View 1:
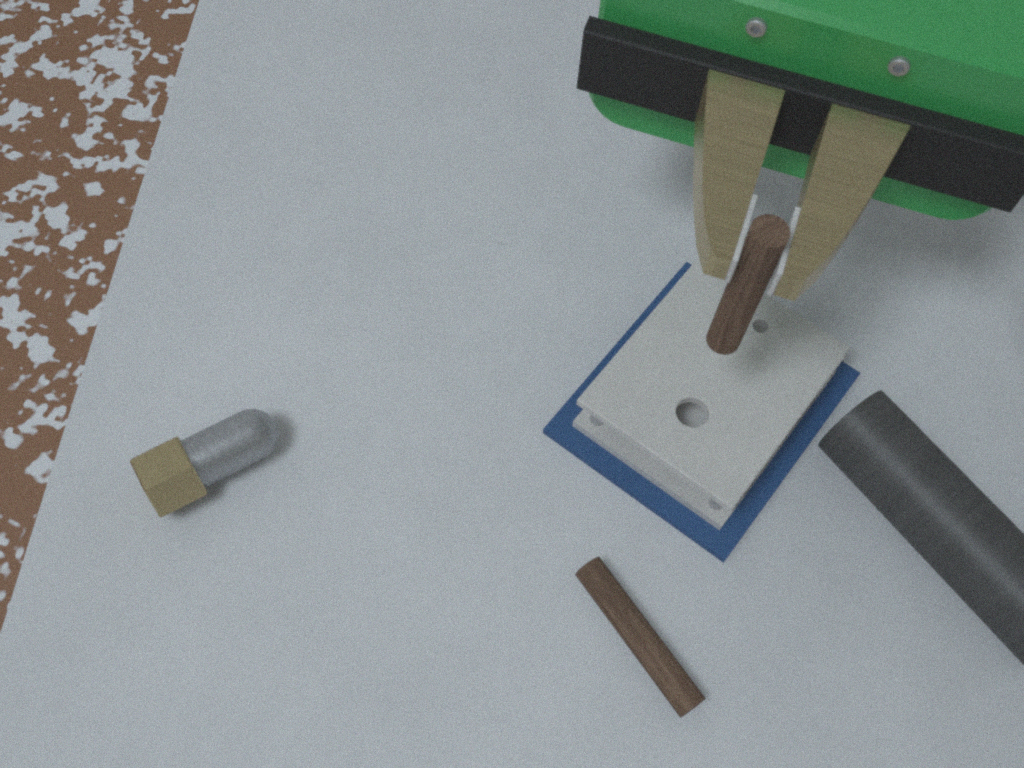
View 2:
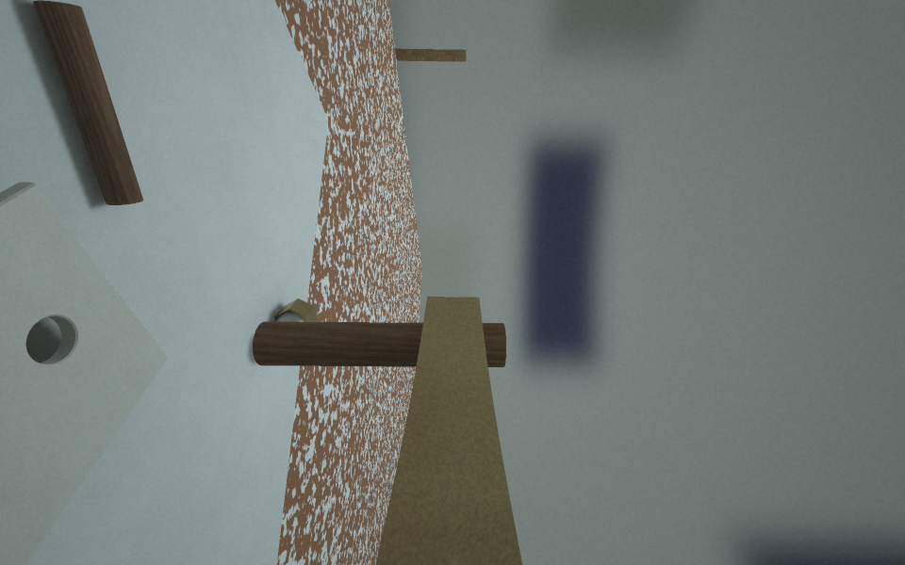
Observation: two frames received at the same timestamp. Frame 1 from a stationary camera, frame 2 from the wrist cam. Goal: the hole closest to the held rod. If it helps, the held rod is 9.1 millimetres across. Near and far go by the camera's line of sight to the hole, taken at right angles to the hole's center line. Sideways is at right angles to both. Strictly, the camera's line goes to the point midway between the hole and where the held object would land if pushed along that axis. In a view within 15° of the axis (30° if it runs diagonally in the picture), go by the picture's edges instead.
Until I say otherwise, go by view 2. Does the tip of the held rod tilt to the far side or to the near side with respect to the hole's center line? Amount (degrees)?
Far side, 0.3°
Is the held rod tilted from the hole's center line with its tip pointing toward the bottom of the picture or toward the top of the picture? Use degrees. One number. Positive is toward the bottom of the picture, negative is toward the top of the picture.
0.4
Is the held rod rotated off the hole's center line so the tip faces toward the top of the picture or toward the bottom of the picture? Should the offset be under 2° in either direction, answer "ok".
ok
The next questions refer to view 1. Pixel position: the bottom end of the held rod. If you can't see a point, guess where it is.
(722, 339)
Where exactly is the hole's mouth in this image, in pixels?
(692, 411)
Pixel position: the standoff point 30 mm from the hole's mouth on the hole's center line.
(712, 364)
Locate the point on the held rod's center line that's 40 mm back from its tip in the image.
(759, 255)
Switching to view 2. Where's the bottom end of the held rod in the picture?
(263, 343)
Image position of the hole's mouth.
(53, 340)
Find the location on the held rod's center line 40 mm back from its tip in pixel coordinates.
(456, 344)
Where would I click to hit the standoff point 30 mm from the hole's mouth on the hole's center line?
(198, 342)
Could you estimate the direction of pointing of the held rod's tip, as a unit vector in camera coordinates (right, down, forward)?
[-1.00, -0.01, 0.00]
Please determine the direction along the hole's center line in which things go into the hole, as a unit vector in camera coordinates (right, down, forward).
[-1.00, -0.01, 0.00]
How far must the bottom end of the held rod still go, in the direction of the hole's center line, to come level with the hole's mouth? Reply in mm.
43.7 mm
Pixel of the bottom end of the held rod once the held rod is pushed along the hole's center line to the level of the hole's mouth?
(53, 340)
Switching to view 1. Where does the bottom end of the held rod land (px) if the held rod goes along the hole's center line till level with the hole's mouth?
(692, 411)
